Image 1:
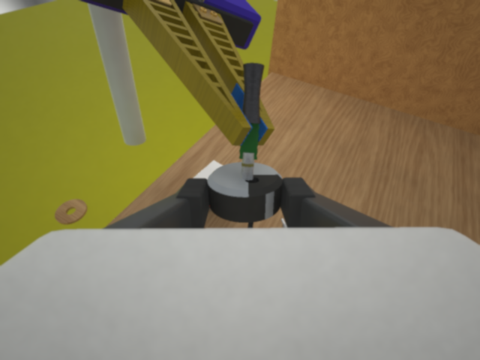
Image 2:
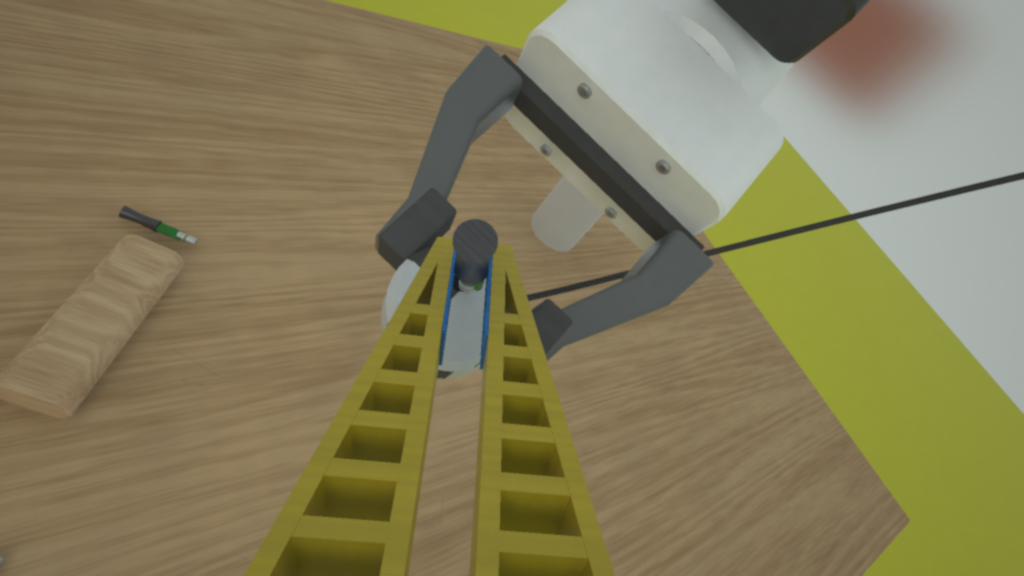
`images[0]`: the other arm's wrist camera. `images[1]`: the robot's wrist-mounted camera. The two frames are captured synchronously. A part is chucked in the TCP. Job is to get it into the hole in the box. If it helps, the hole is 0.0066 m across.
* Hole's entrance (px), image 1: (252, 179)
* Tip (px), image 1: (246, 178)
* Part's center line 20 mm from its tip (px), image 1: (249, 135)
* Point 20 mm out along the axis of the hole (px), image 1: (252, 138)
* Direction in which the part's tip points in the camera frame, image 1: [-0.05, 0.98, 0.21]
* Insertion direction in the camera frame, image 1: [0.01, 0.90, 0.44]
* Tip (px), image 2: (469, 284)
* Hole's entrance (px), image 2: (460, 280)
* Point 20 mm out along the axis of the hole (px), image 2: (478, 256)
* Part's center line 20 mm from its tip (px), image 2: (471, 270)
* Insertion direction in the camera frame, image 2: [-0.30, 0.29, 0.91]
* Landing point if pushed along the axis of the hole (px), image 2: (468, 285)
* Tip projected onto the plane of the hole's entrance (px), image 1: (246, 180)
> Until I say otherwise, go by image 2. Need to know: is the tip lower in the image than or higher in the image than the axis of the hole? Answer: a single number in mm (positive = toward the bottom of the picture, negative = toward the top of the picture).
1.2
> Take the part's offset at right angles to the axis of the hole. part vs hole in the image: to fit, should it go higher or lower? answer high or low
high
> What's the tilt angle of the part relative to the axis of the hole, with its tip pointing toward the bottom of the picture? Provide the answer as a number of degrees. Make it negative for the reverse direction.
-8
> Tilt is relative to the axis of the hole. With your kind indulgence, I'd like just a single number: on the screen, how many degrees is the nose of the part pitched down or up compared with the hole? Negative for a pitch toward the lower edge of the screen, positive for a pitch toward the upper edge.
+8°
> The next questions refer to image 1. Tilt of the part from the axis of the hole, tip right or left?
Left
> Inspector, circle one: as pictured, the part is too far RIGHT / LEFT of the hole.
Left
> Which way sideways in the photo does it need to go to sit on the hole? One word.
right
